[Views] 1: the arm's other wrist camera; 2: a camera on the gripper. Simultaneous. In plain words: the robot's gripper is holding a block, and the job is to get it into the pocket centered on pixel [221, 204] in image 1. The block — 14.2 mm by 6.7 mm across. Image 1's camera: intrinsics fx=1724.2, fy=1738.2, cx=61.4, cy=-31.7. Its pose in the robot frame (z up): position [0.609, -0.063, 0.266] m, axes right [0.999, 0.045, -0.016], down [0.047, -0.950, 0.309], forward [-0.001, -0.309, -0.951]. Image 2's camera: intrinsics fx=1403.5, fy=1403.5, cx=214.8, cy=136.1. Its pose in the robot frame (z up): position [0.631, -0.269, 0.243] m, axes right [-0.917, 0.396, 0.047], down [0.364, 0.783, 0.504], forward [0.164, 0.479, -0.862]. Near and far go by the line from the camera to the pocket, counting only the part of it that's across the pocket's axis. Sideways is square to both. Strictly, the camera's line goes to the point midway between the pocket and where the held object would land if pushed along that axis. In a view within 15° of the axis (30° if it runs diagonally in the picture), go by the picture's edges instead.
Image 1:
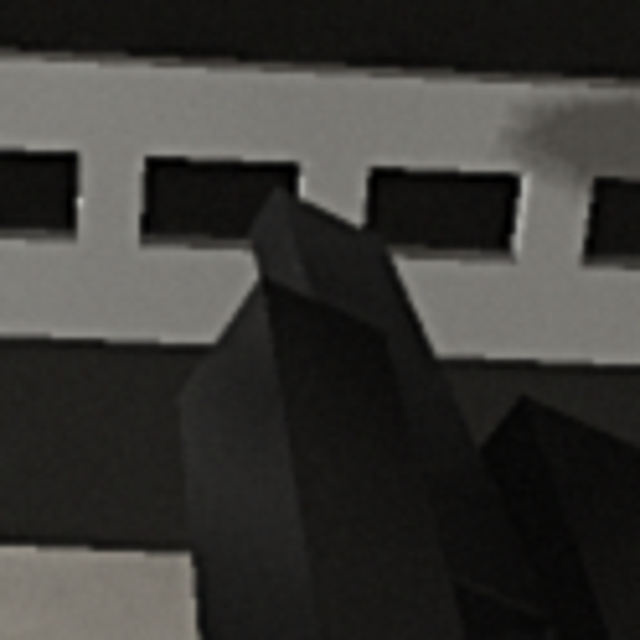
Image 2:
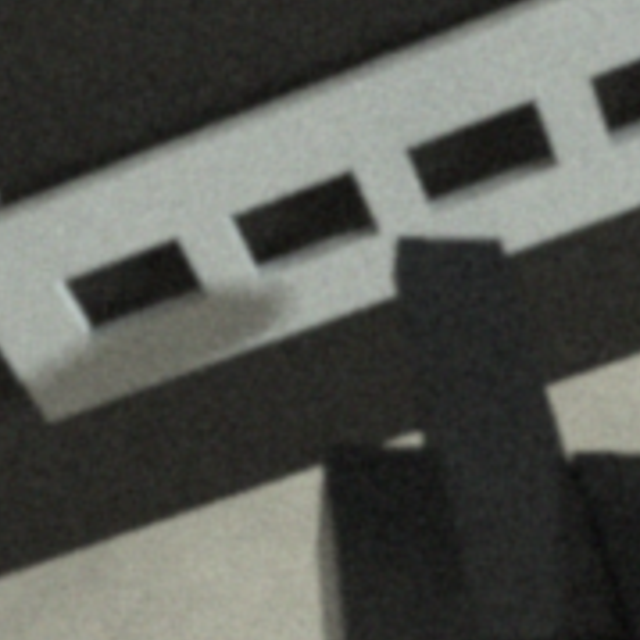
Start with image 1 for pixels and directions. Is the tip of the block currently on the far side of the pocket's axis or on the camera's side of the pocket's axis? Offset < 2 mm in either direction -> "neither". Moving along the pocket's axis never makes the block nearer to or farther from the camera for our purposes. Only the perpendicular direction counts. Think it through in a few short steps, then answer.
Image 1: leading end at (314, 233), pocket at (221, 204)
Image 2: leading end at (445, 255), pocket at (482, 157)
Let g be the gap along the axis, d the offset away from image 1's camera, and s the offset to the right in image 1
s ≈ 10.1 mm
In image 1 it looks 4.8 mm out along the axis: 0.44 g + 0.9 d - 0.05 s = 4.8
In image 2 it looks 10.6 mm out along the axis: 0.56 g - 0.8 d + 0.22 s = 10.6
Solving: g = 13.8 mm, d = -0.8 mm
Final answer: neither

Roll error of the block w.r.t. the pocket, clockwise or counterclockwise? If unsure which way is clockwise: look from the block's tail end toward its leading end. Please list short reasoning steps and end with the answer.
Across its leading end, its midline runs from (302, 254) to (327, 213)
Matched to the pocket, that would run from (312, 256) to (316, 210)
So it's rolled about 25° clockwise
Final answer: Clockwise

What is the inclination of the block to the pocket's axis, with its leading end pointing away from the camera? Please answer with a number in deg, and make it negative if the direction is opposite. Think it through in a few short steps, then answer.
If it were straight, the block would be seen about 28° from end-on
It's seen about 29° from end-on
Its tail end leans 29 - 28 = 1° away from the camera, so its leading end points towards the camera
Final answer: -1
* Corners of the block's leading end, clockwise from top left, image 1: (276, 189), (376, 237), (351, 277), (252, 230)
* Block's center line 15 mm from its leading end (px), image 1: (338, 298)
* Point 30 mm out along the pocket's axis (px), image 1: (241, 328)
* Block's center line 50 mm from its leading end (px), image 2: (512, 533)
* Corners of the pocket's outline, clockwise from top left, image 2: (402, 149), (535, 98), (560, 165), (430, 214)
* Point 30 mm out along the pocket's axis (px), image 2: (532, 282)
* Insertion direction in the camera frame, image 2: [-0.05, -0.50, 0.86]
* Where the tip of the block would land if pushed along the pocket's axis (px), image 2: (427, 200)
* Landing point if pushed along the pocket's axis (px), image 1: (300, 182)

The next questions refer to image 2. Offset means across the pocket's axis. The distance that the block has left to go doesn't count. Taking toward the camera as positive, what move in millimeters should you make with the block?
3.9 mm
